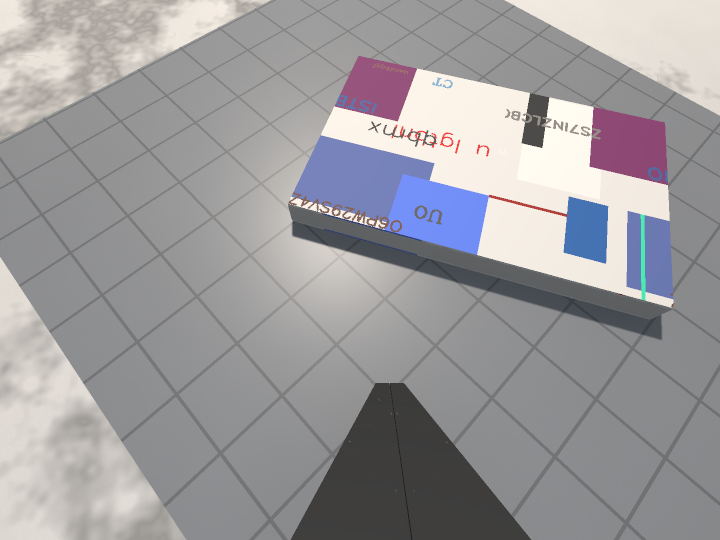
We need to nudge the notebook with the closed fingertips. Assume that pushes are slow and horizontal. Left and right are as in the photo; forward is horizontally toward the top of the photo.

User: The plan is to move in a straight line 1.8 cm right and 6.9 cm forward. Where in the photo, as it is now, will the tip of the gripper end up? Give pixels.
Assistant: (431, 206)

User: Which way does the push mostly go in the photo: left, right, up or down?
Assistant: up

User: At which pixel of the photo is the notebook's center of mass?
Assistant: (484, 170)

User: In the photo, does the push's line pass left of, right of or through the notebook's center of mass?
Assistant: Left of it

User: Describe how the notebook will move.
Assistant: It slides, and turns clockwise by about 10° (seen from above).

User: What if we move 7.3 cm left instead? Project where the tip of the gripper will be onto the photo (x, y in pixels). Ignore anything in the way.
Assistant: (141, 397)

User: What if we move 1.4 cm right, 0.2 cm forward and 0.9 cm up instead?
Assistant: (440, 386)

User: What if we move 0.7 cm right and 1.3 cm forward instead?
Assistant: (408, 353)
